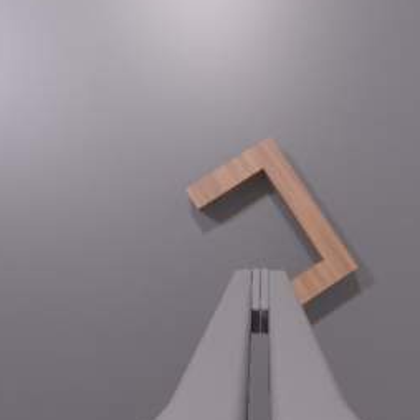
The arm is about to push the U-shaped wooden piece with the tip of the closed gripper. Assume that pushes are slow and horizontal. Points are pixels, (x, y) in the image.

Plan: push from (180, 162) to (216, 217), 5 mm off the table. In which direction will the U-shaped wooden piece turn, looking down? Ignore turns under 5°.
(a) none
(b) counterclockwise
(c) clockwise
b

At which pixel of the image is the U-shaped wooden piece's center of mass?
(281, 221)

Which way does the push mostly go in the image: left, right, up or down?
down
